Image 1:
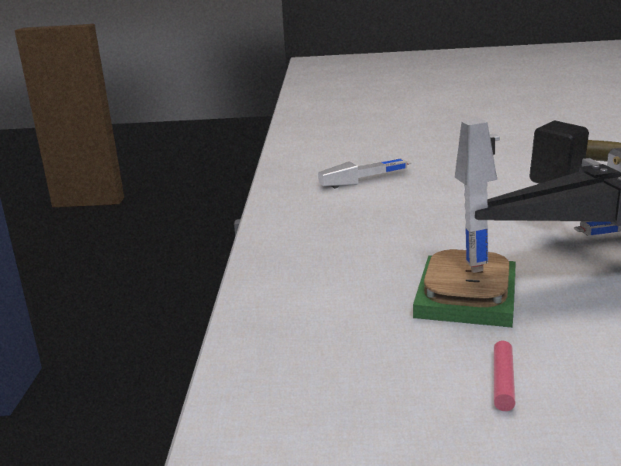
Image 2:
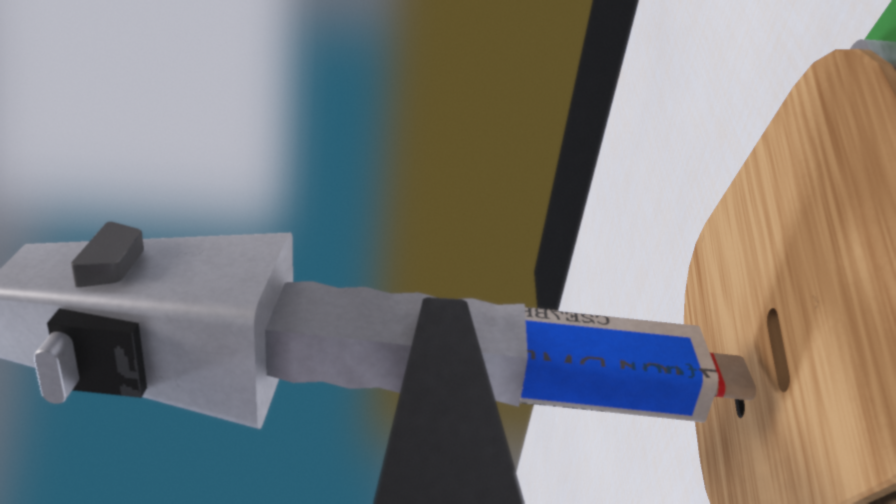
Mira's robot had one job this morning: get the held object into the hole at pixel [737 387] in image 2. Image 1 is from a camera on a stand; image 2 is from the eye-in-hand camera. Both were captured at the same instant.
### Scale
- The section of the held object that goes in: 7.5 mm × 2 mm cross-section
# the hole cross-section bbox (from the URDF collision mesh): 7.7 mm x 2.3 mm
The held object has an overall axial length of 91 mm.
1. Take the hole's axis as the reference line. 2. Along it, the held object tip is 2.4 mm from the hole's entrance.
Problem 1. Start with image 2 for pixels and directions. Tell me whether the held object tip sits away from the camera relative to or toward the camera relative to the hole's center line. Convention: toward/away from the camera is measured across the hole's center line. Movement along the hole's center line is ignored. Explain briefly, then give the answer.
Image 2: tip at [747, 377], hole at [737, 387]
Image 1: tip at [477, 271], hole at [472, 280]
Let g be the gap along the axis, d the offset away from image 2's camera, and s the offset downward in image 2
s ≈ -1.4 mm
In image 2 it looks -1.1 mm out along the axis: 0.92 g + 0.38 d = -1.1
In image 1 it looks 5.9 mm out along the axis: 0.89 g - 0.41 d - 0.2 s = 5.9
Solving: g = 2.4 mm, d = -8.6 mm
So: Toward
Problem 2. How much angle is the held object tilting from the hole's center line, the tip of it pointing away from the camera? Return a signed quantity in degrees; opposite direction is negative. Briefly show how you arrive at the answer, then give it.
If it were straight, the held object would be seen about 67° from end-on
It's seen about 69° from end-on
Its back end leans 69 - 67 = 2° away from the camera, so its tip points toward the camera
So: -2
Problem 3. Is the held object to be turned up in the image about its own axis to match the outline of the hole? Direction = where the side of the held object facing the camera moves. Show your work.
Across its tip, its midline runs from [744, 384] to [749, 371]
Matched to the hole, that would run from [744, 380] to [750, 374]
So it's rolled about 28° up in the image
So: No
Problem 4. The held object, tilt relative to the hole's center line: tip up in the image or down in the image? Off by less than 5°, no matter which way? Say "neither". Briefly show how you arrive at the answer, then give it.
Tip at [747, 377]
50 mm back along its center line: [344, 335]
If it were straight, that would be at [341, 353]
The difference has a component of 18.9 px up in the image
At about 8.25 px/mm, that's 18.9 / 8.25 = 2.3 mm
Its back end leans asin(2.3 / 50) = 3° that way, so its tip points down in the image
So: neither
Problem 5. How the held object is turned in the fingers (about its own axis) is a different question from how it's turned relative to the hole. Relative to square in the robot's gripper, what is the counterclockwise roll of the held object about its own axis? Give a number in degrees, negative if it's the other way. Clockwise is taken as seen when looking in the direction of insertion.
0
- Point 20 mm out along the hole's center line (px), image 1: [473, 249]
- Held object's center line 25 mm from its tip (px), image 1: [476, 232]
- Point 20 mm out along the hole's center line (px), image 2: [589, 379]
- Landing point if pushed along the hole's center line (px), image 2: [766, 378]
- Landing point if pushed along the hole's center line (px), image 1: [477, 274]
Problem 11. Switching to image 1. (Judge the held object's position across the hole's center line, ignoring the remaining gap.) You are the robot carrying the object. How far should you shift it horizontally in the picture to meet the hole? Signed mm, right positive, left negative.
-2.5 mm
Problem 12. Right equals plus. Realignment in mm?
-2.5 mm
